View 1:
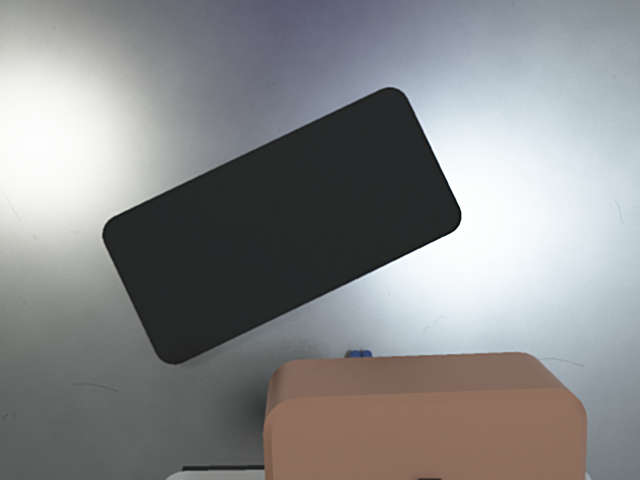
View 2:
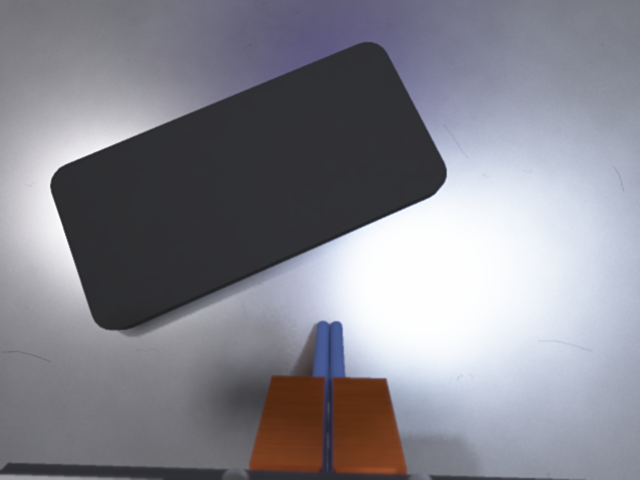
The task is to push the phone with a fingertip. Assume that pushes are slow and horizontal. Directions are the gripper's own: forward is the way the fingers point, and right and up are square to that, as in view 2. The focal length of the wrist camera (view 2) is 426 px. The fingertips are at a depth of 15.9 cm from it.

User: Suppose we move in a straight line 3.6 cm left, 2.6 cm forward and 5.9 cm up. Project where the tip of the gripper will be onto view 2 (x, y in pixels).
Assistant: [243, 174]

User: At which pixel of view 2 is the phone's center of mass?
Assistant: [249, 181]

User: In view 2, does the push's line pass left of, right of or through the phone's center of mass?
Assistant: Through it

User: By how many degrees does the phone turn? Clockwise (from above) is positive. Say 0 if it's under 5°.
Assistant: 0
